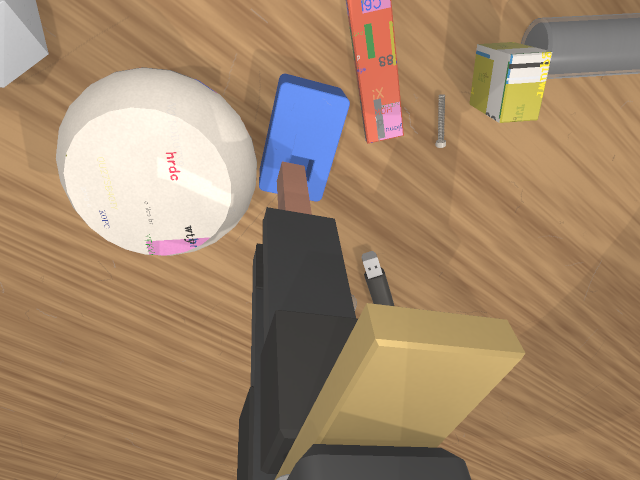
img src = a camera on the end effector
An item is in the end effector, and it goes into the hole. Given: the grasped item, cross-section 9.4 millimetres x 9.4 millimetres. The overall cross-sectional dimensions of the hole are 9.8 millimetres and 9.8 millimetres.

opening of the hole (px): (300, 168)
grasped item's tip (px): (290, 173)
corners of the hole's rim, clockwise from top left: (291, 155), (314, 160), (308, 181), (286, 177)
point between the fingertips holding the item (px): (292, 237)
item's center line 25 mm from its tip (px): (294, 209)
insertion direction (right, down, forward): [-0.09, -0.51, 0.86]
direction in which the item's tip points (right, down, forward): [-0.10, -0.64, 0.76]
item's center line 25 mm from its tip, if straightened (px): (293, 199)
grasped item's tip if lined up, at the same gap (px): (301, 176)
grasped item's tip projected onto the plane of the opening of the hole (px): (289, 166)

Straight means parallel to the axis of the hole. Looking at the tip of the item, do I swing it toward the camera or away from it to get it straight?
Away

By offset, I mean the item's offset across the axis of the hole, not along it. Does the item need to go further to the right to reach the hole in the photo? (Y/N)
Y

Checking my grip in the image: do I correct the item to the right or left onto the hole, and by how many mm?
Right, 4.3 mm

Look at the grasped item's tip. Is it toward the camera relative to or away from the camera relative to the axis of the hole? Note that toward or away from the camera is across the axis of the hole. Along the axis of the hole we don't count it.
toward

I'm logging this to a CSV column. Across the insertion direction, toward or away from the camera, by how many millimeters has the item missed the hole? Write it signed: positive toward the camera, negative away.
1.8

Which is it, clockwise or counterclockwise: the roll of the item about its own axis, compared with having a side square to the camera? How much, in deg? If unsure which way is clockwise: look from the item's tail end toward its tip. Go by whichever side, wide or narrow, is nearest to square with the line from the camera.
clockwise, 19°
